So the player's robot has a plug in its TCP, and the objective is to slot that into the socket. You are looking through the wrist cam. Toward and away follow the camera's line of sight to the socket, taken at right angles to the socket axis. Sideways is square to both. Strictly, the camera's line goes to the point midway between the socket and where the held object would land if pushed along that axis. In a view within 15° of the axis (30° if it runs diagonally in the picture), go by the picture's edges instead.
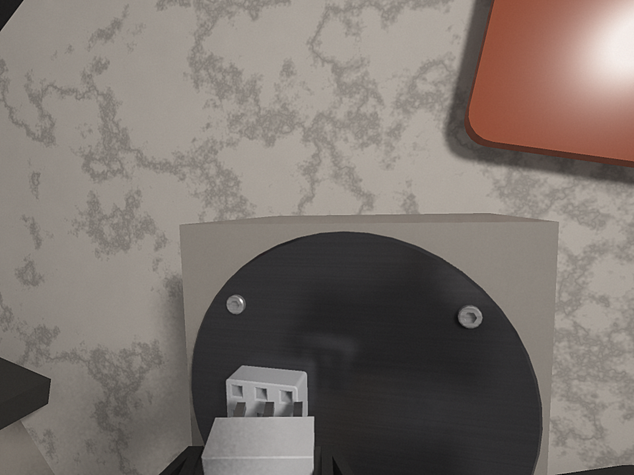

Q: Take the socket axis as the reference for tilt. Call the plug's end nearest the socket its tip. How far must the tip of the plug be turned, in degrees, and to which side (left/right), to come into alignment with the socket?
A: 17.8 degrees, right
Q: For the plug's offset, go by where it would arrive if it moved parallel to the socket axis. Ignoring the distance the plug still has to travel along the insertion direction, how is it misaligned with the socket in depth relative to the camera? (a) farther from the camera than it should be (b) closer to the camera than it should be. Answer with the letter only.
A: b
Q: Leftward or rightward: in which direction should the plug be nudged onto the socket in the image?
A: Leftward
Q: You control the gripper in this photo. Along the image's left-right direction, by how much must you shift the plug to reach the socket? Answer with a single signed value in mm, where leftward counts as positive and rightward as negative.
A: +4.0 mm
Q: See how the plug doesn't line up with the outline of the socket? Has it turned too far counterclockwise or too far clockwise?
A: clockwise
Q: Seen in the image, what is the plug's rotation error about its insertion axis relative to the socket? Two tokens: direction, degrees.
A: clockwise 1.9
